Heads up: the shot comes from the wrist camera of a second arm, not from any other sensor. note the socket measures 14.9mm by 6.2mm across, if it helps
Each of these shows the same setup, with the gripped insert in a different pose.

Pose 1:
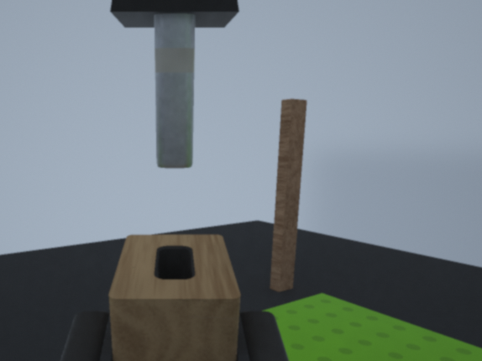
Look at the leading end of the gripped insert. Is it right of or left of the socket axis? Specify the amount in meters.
0.0000 m

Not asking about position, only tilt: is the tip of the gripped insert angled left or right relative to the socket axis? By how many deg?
0.0°

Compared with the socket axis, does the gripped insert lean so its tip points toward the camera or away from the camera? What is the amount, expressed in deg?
0.0°

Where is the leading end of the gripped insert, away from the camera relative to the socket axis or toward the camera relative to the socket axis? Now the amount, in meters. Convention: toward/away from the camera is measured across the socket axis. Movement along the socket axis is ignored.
0.0000 m

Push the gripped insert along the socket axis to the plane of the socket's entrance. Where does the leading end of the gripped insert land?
[174, 261]

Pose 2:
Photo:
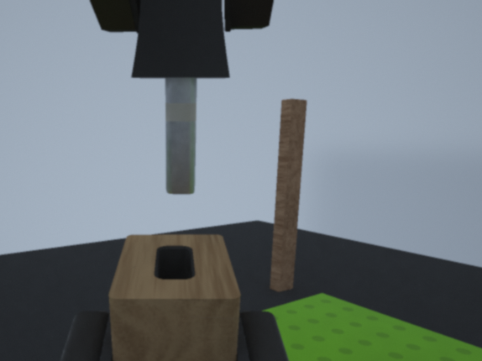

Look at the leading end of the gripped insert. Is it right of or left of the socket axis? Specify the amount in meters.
Right, 0.0013 m

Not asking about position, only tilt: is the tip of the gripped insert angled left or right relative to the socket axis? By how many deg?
0.0°

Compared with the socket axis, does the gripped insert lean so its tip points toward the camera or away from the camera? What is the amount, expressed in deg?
0.0°

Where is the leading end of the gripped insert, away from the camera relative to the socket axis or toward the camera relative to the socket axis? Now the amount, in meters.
Away, 0.0149 m

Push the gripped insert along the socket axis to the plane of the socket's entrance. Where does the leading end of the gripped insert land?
[181, 234]

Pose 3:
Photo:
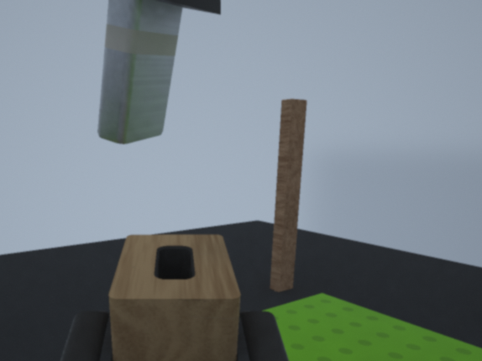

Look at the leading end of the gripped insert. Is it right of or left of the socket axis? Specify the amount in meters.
Left, 0.0073 m

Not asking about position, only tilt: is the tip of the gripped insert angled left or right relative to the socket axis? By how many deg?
Left, 9.5°

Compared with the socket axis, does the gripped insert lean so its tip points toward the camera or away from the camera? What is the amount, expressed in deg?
Away, 7.5°

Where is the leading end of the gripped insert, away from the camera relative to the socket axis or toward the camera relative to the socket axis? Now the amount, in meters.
Away, 0.0052 m

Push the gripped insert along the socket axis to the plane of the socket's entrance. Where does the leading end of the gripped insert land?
[136, 251]

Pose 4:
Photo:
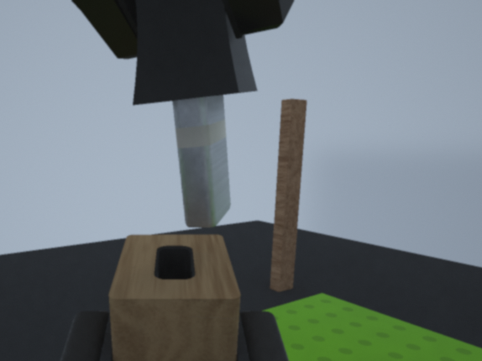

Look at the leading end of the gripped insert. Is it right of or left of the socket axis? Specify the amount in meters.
Right, 0.0063 m

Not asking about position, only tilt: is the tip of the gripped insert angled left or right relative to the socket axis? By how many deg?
Right, 6.4°

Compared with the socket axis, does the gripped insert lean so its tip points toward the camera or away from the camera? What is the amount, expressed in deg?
Toward, 2.1°

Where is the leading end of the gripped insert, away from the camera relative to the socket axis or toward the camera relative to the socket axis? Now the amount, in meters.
Away, 0.0034 m

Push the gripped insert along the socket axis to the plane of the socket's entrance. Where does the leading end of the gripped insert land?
[208, 254]

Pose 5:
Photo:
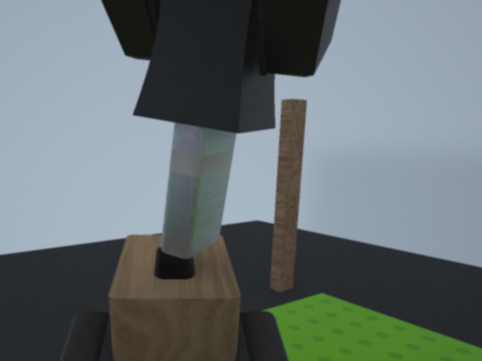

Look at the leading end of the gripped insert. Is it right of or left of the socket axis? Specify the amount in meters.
Right, 0.0030 m

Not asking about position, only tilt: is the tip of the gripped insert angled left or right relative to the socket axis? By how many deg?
Left, 6.6°

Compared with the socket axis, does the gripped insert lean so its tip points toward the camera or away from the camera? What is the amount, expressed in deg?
Away, 0.2°

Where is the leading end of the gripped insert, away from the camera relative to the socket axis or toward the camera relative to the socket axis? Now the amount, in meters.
Toward, 0.0022 m

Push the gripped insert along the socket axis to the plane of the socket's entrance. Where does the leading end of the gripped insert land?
[190, 265]

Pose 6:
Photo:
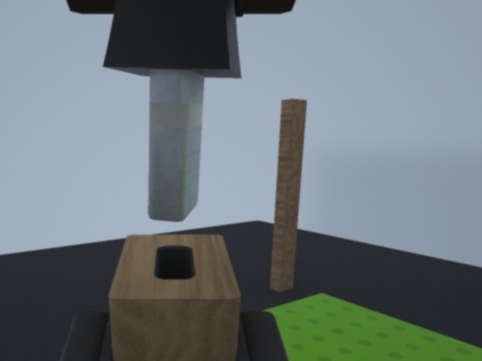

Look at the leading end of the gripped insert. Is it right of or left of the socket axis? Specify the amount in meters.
0.0000 m

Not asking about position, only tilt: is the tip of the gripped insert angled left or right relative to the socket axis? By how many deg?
Left, 2.0°

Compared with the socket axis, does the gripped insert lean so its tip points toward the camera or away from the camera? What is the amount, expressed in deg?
Toward, 2.6°

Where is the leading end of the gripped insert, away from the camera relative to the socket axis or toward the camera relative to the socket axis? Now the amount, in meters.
Toward, 0.0050 m

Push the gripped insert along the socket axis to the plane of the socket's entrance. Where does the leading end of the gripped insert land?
[174, 272]

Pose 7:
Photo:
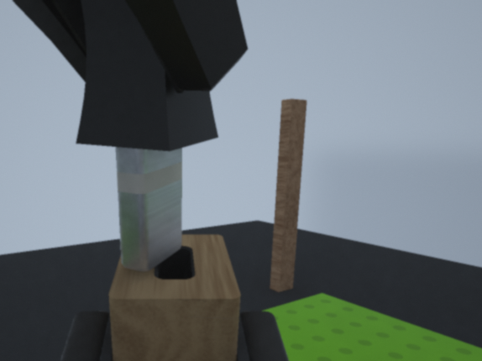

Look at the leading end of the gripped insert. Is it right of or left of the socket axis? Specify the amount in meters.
Left, 0.0039 m

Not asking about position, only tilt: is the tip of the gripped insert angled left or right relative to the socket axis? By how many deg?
0.0°

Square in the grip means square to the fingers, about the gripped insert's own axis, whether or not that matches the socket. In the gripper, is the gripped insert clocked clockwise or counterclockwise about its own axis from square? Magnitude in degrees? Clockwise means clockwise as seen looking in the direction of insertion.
Counterclockwise, 22.2°

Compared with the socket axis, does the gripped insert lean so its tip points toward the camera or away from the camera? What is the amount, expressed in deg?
0.0°

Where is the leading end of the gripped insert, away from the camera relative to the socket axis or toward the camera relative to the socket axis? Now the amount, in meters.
Away, 0.0002 m

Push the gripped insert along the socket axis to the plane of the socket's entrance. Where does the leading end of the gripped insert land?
[153, 260]

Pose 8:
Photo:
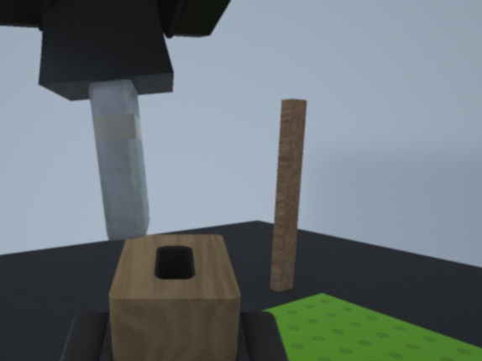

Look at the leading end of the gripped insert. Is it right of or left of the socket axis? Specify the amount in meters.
Left, 0.0073 m

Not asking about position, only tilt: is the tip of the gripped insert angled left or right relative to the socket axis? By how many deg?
Right, 4.3°

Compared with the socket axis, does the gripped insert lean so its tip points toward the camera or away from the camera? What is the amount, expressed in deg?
Toward, 8.7°

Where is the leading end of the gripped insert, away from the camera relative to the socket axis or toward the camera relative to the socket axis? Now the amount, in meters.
Toward, 0.0093 m

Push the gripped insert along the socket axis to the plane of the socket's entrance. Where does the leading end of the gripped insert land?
[132, 284]
